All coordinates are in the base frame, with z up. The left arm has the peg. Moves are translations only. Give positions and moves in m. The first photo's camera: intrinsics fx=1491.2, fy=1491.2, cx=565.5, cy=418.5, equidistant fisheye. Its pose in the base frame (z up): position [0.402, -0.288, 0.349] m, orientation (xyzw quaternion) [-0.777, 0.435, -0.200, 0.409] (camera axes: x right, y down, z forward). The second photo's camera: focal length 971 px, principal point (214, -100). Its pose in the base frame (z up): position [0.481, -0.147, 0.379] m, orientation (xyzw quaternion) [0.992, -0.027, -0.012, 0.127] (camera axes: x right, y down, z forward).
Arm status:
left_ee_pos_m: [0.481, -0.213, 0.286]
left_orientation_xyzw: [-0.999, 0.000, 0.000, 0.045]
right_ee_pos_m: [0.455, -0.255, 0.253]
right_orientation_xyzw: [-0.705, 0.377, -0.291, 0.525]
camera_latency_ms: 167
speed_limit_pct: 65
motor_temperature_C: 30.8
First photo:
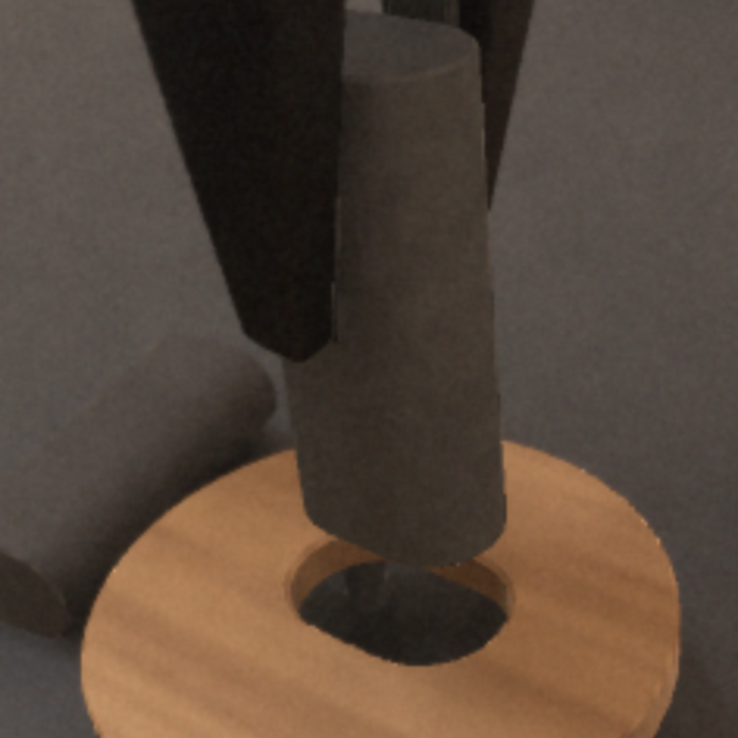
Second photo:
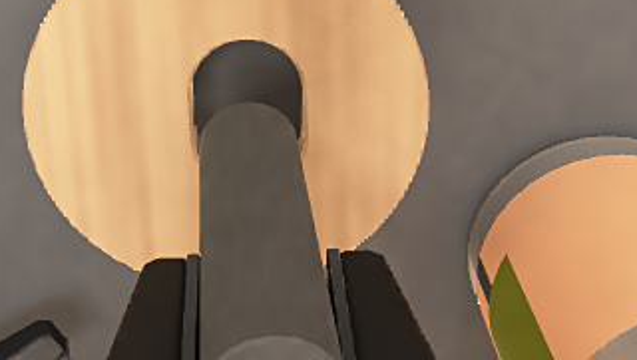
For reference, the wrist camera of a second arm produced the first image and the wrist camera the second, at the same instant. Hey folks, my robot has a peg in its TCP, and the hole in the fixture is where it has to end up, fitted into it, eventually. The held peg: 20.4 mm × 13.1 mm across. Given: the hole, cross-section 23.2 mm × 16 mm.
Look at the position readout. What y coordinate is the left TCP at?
-0.213 m
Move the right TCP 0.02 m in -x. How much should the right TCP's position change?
[-0.020, 0.000, 0.000]
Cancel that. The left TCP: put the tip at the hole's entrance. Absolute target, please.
[0.481, -0.211, 0.275]
